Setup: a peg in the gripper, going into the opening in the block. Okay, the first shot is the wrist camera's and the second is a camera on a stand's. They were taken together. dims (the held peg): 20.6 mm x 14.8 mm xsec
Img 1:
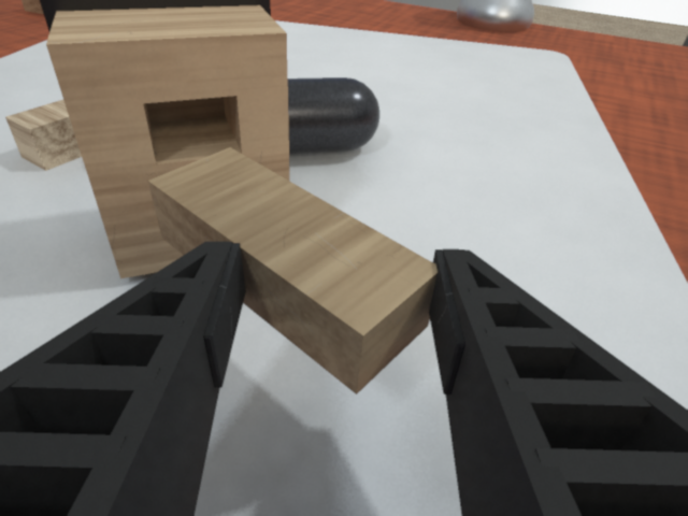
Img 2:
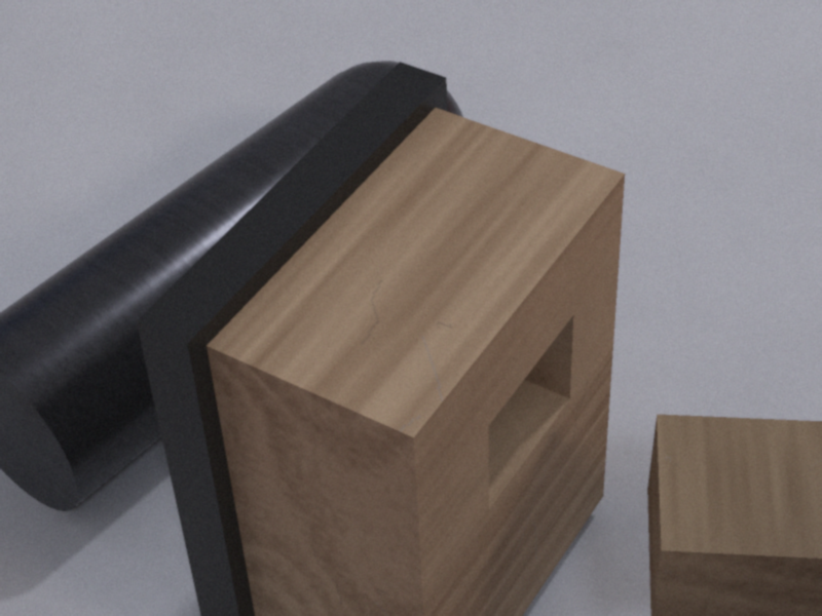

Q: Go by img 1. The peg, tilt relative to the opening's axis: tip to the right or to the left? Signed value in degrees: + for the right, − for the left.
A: -27
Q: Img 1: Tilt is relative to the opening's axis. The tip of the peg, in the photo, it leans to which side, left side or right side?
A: left
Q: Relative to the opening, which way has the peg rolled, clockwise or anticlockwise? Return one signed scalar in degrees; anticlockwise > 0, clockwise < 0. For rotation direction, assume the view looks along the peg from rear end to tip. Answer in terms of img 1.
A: +1
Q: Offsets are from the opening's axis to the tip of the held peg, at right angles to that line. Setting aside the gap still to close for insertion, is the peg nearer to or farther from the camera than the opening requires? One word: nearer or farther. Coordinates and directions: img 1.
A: farther
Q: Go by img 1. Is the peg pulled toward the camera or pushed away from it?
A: pushed
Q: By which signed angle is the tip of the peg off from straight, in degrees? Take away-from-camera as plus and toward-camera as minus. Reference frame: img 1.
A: -4°
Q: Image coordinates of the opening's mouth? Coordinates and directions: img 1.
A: (195, 130)
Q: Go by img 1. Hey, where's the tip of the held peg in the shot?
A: (196, 192)
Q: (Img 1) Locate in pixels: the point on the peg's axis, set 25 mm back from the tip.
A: (270, 242)
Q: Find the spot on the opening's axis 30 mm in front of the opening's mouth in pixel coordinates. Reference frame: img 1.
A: (215, 192)
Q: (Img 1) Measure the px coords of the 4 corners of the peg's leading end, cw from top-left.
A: (147, 180), (230, 147), (236, 201), (162, 238)
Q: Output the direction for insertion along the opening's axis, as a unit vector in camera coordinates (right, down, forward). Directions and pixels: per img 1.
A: [-0.35, -0.60, 0.72]
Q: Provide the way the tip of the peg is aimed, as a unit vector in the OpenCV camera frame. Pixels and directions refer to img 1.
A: [-0.74, -0.46, 0.49]
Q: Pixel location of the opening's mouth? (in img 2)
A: (531, 411)
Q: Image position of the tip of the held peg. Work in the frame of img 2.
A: (653, 517)
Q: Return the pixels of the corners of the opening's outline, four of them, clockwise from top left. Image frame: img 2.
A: (573, 314), (570, 398), (489, 509), (488, 426)
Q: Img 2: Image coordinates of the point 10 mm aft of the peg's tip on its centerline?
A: (736, 521)
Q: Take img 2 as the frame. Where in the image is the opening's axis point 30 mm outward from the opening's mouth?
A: (754, 505)
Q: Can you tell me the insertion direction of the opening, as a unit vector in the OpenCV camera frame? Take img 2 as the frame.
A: [-0.85, -0.35, 0.40]
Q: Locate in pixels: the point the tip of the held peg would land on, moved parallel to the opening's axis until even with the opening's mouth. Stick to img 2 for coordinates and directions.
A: (519, 458)
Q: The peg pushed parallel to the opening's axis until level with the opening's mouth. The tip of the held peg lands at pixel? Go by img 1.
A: (186, 154)
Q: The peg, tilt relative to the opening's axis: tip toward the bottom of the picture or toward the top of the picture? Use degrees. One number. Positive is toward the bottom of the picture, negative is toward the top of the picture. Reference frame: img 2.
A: +21
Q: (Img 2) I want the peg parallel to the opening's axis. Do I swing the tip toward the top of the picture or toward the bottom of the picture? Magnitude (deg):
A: 21° up
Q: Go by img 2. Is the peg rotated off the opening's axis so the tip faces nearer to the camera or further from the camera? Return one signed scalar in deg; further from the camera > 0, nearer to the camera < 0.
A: -18
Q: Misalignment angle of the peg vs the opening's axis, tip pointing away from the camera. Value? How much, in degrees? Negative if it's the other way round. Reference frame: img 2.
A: -18
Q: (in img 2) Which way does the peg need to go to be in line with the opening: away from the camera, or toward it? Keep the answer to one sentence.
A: It needs to go toward the camera.
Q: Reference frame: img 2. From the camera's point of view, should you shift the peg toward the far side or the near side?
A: The near side
